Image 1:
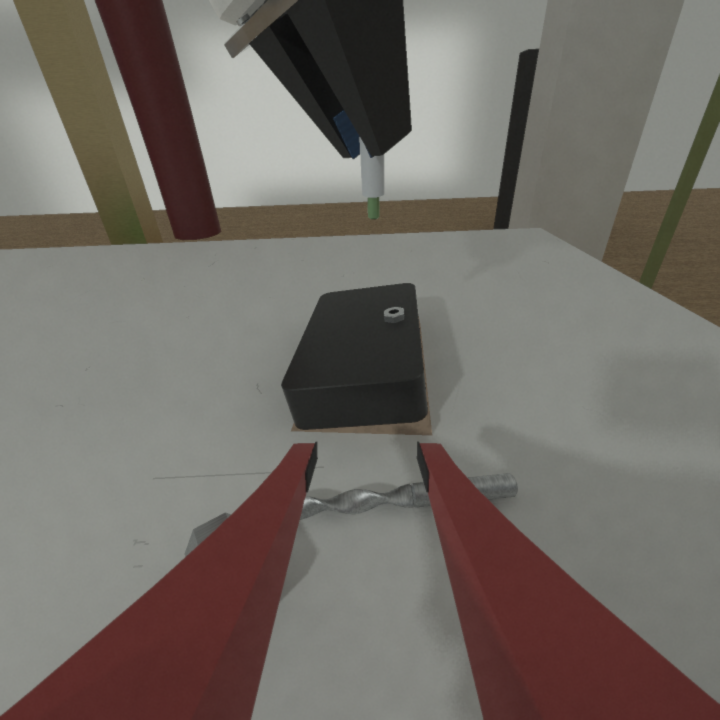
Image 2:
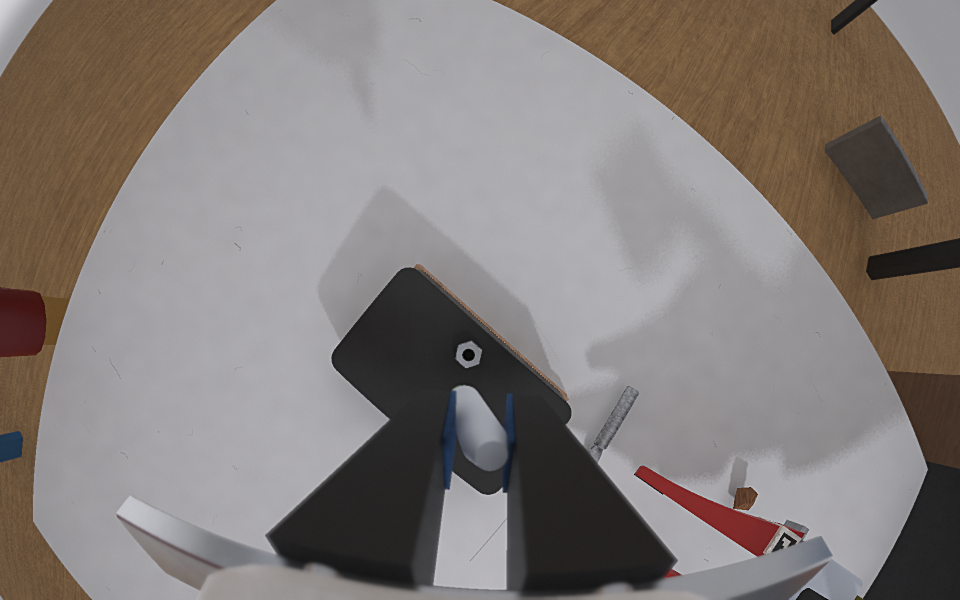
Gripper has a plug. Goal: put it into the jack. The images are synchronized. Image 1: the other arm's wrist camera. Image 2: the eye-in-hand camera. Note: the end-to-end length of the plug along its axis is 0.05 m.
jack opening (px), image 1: x=393, y=311
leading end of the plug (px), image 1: x=373, y=218
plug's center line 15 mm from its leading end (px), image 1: x=373, y=184
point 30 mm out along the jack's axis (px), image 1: x=386, y=258
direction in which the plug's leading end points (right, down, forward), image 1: [0.03, 0.75, 0.66]
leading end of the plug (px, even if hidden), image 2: x=459, y=392
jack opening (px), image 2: x=468, y=354
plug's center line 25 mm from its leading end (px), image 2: x=471, y=417
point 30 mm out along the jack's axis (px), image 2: x=464, y=367
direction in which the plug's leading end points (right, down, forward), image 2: [-0.18, -0.05, 0.98]
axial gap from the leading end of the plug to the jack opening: 50.5 mm
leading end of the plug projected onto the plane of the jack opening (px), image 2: x=468, y=364
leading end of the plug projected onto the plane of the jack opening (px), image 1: x=387, y=314

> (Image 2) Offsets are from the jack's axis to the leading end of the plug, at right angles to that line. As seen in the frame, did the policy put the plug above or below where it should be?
Below

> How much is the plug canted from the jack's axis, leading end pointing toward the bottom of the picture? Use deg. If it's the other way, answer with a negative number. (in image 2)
0

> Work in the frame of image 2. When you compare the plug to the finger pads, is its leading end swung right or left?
left

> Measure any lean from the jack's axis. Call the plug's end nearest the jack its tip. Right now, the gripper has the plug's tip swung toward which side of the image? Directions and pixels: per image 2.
Left

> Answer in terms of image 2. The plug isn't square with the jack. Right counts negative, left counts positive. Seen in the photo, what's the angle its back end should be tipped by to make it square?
12°

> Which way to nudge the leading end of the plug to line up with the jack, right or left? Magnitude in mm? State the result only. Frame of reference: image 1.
right, 3.6 mm
